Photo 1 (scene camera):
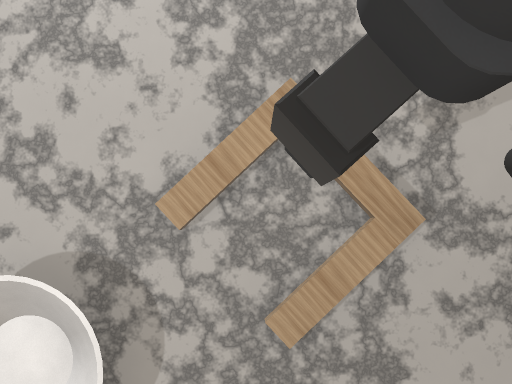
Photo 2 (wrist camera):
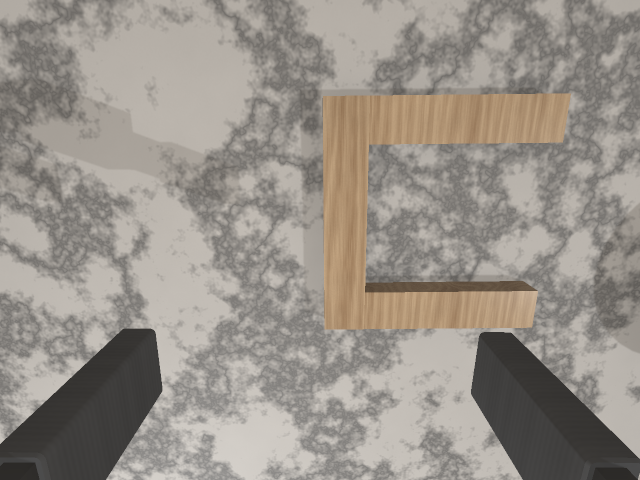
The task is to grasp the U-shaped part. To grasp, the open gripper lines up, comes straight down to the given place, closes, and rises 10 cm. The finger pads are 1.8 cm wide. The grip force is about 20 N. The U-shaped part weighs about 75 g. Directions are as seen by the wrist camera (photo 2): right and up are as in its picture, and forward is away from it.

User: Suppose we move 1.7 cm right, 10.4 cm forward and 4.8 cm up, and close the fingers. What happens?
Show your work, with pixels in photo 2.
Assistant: Open fingertips: (272, 215) and (424, 217)
Their height above the table: 0.7 cm
Way in: clear.
The fingers overlap it by 0.8 cm from their tips.
Width at the pads: 2.4 cm
Once gripped, the pads press on it head-on.
Weight: about 75 g
Center of mass: (410, 219), 3.9 cm horizontally from the middle of where it's gripped
The pads can hold that.
Answer: It's held firmly, and lifts cleanly.
